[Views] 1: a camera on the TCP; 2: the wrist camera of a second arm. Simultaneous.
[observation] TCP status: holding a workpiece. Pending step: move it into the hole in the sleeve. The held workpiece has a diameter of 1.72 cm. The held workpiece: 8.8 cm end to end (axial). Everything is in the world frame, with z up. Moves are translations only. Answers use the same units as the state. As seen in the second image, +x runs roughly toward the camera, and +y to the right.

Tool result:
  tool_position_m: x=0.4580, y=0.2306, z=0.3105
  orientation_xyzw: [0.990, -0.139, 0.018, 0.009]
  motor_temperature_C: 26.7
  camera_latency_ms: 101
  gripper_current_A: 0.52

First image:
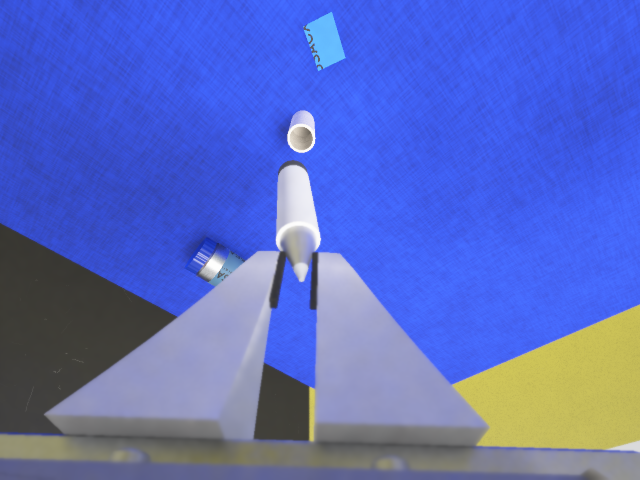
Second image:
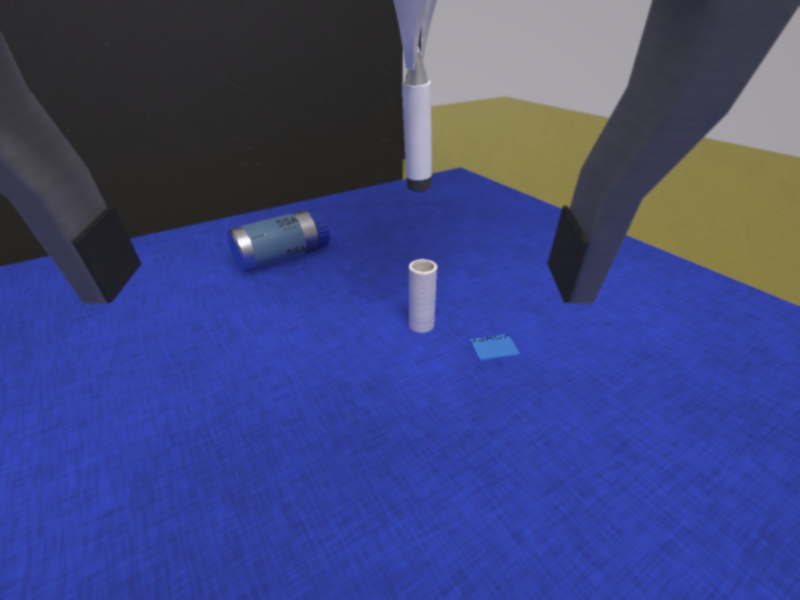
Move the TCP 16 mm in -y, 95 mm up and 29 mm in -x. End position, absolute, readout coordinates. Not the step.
x=0.4290, y=0.2146, z=0.4055

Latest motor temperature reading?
26.7 C
